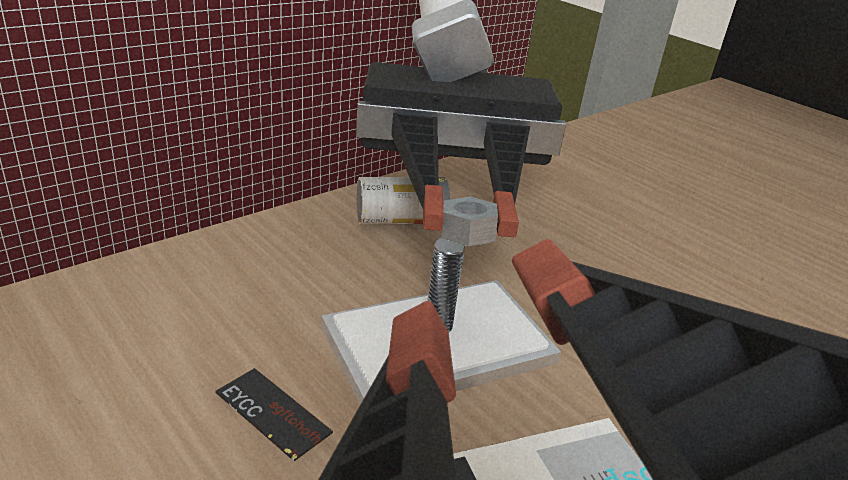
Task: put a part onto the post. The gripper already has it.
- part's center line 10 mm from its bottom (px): (469, 214)
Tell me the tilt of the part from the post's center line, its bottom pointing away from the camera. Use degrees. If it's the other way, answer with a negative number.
-6
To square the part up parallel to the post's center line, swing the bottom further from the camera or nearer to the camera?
further
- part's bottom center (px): (468, 233)
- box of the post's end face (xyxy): [435, 237, 463, 252]
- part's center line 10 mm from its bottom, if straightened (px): (471, 215)
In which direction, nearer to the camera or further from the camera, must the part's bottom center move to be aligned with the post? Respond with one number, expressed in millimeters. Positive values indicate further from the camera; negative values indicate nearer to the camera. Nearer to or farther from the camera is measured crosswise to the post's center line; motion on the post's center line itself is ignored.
8
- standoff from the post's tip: 13 mm
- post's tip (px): (449, 244)
